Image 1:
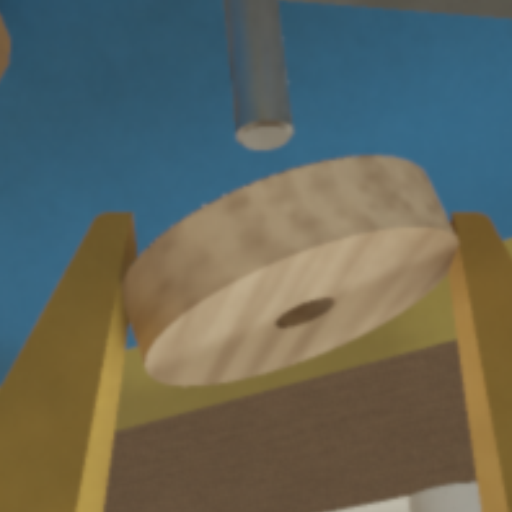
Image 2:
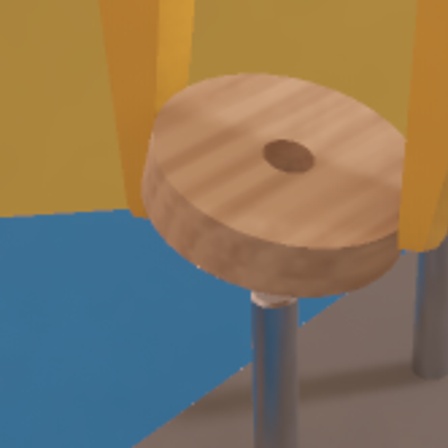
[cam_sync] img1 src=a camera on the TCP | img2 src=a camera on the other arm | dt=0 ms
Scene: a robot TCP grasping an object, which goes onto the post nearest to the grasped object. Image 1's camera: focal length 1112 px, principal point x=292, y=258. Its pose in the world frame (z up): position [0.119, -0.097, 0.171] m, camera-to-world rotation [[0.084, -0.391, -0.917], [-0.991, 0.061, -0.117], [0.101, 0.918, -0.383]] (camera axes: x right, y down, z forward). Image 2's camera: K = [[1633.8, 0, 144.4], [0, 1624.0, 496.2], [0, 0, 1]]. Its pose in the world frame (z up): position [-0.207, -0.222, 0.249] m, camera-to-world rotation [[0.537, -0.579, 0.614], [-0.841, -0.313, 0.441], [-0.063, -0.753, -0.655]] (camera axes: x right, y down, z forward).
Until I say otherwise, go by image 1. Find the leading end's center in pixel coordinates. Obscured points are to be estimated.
x=277, y=244
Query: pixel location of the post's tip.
x=265, y=138
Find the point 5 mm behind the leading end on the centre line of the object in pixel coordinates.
x=291, y=278
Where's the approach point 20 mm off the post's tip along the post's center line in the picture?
x=279, y=275
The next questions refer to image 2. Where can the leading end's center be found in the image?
x=274, y=207
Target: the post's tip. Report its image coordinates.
x=274, y=291
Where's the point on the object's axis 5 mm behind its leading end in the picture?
x=281, y=182
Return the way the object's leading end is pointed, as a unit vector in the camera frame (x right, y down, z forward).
[-0.16, 0.65, 0.74]
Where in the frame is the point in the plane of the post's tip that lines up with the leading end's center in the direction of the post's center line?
x=275, y=291
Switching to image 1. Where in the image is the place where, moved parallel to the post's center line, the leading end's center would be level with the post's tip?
x=266, y=137
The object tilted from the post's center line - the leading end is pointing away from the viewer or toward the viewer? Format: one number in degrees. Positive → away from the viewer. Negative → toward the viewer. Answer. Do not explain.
-1
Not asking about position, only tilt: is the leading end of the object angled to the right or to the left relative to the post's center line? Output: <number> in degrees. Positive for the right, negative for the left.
-15
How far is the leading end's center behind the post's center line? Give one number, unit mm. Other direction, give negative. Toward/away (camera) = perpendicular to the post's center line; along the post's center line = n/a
-0.1
